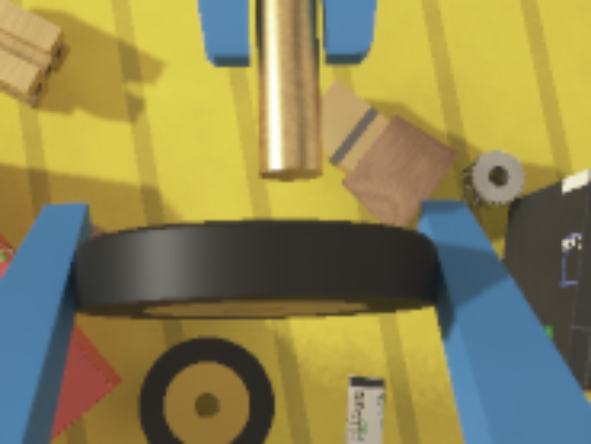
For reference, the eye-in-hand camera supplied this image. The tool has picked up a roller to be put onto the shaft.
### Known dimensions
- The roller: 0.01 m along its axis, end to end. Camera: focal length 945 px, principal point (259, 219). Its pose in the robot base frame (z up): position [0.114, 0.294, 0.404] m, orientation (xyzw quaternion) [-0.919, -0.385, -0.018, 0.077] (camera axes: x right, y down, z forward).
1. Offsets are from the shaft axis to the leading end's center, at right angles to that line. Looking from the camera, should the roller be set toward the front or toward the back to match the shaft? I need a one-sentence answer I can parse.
It should be set toward the front.

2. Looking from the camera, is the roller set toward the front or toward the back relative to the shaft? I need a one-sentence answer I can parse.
It is set toward the back.

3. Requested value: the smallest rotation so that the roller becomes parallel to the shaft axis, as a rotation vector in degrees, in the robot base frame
[0, 0, 0]

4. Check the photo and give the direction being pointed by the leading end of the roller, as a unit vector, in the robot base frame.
[-0.72, 0.69, -0.03]

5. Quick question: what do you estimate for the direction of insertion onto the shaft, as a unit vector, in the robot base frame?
[-0.72, 0.69, -0.03]

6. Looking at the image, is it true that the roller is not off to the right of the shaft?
Yes
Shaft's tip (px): (290, 175)
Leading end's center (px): (254, 246)
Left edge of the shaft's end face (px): (259, 175)
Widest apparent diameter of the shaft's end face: 64 px
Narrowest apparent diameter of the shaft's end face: 13 px
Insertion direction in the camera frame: [-0.02, -0.99, 0.16]
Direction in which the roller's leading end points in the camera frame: [-0.02, -0.99, 0.16]
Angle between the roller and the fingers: 45°
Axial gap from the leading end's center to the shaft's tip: 10 mm
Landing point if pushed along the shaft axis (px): (253, 185)
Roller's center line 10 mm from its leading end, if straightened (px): (256, 309)
